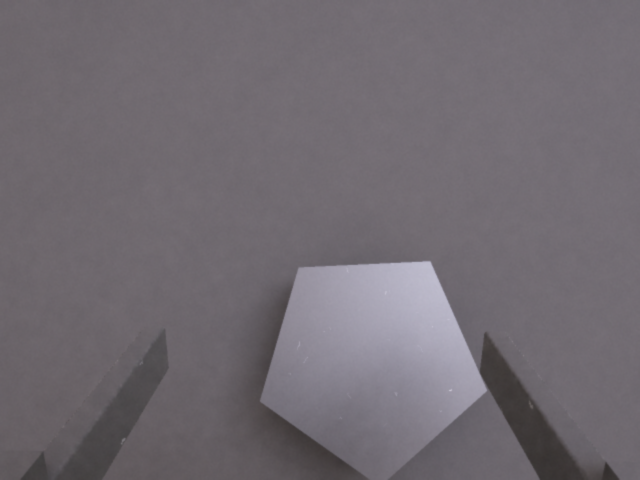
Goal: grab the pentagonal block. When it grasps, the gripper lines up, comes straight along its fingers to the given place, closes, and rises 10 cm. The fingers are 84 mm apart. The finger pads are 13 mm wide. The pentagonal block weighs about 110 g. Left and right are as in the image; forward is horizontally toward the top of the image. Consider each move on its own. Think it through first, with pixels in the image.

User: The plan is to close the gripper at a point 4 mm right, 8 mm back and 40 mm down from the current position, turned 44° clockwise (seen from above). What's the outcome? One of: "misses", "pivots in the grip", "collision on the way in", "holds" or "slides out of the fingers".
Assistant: Open fingertips: [253, 288] and [424, 467]
Their height above the table: 32 mm
Way in: clear.
The fingers overlap it by 1 mm from their tips.
They meet a corner or a slope.
That's too steep for friction to hold.
Answer: slides out of the fingers

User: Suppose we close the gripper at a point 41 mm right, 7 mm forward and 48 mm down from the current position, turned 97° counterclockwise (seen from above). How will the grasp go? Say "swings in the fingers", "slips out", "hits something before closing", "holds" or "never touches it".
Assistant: Open fingertips: [417, 221] and [452, 450]
Their height above the table: 23 mm
Way in: clear.
The fingers overlap it by 11 mm from their tips.
Width at the pads: 58 mm
Once gripped, the pads press on it about 20° from head-on.
Weight: about 110 g
Center of mass: [367, 357]
The pads can hold that.
Answer: holds

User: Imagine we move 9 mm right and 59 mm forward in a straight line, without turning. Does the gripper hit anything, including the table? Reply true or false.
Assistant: Path of the gripper's tip: [323, 348] to [353, 145]
Height above the table: 71 mm to 71 mm
Nothing is in the way.
Answer: false

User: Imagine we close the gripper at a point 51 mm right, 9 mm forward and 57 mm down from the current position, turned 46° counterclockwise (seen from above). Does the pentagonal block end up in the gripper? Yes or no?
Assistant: Open fingertips: [381, 406] and [521, 251]
Their height above the table: 14 mm
Way in: a finger hits the pentagonal block at [408, 452].
Answer: No

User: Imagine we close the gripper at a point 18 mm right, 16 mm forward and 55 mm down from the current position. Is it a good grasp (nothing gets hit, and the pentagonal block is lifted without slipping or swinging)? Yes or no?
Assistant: Open fingertips: [262, 306] and [477, 309]
Their height above the table: 16 mm
Way in: clear.
The fingers overlap it by 19 mm from their tips.
Width at the pads: 67 mm
Once gripped, the pads press on it about 20° from head-on.
Weight: about 110 g
Center of mass: [367, 357]
The pads can hold that.
Answer: Yes

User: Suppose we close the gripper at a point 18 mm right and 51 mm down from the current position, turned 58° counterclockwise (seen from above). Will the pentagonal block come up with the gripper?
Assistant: Open fingertips: [312, 452] and [428, 257]
Their height above the table: 21 mm
Way in: clear.
The fingers overlap it by 14 mm from their tips.
Width at the pads: 74 mm
Once gripped, the pads press on it head-on.
Weight: about 110 g
Center of mass: [367, 357]
The pads can hold that.
Answer: Yes
